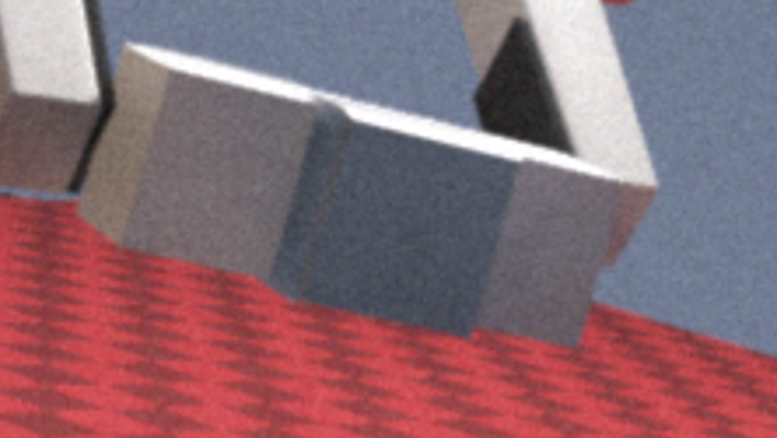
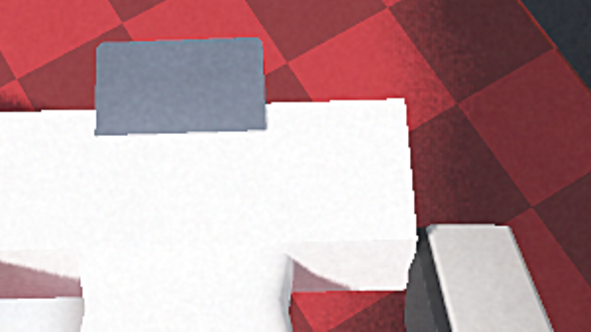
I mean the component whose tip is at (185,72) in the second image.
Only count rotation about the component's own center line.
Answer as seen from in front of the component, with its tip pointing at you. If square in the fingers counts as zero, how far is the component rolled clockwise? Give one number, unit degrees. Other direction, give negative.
5

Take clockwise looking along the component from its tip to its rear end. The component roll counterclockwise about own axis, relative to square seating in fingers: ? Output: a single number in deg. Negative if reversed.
-5

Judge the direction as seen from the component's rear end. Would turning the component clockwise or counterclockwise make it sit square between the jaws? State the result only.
clockwise

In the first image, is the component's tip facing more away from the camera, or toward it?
toward
